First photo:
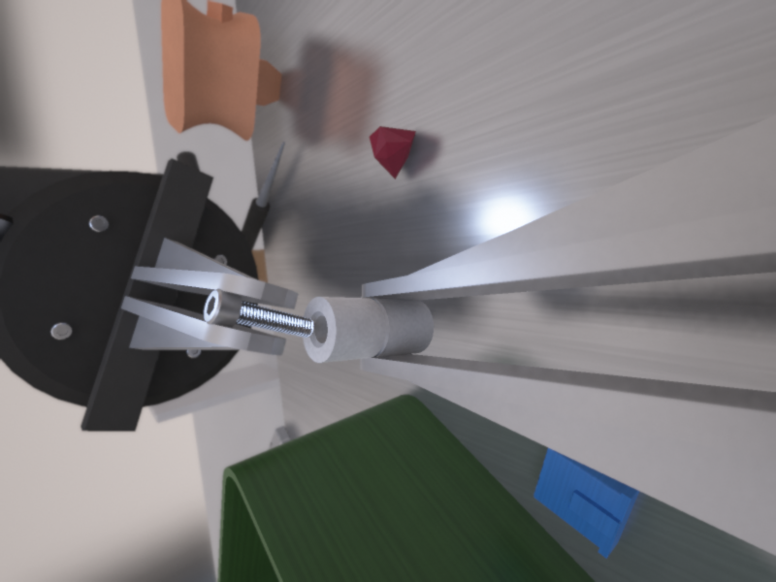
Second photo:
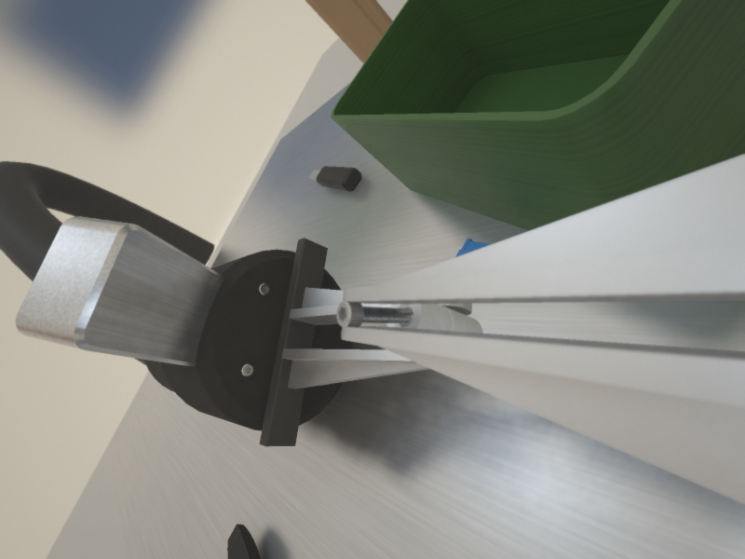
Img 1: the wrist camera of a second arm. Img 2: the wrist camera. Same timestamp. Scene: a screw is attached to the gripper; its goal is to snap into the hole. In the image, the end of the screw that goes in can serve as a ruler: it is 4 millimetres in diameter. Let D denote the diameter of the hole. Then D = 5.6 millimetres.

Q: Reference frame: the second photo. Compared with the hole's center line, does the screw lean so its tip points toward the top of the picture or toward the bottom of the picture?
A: Up
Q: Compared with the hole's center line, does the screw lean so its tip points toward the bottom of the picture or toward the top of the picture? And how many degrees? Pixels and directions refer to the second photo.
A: 13° up
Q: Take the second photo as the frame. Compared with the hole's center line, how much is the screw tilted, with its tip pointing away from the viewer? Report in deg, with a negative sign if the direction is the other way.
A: 0
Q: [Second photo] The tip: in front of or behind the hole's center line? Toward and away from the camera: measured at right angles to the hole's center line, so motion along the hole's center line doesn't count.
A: In front
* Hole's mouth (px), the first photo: (318,329)
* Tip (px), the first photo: (309,328)
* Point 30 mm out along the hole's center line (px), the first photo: (140,335)
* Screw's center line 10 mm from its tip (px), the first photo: (264,318)
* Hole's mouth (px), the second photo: (403,316)
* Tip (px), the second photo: (408,316)
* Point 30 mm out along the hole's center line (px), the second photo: (306,282)
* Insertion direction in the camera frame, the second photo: [0.76, 0.30, 0.58]
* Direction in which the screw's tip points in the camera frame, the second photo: [0.81, 0.08, 0.58]
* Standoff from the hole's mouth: 0.6 mm
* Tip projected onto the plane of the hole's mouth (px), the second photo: (409,316)
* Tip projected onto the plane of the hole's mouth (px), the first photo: (312,328)
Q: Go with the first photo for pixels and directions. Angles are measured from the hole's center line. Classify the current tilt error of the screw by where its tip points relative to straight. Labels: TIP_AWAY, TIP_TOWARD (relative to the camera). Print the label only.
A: TIP_AWAY
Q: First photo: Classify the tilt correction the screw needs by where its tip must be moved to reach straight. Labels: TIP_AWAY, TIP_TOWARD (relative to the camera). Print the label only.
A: TIP_TOWARD
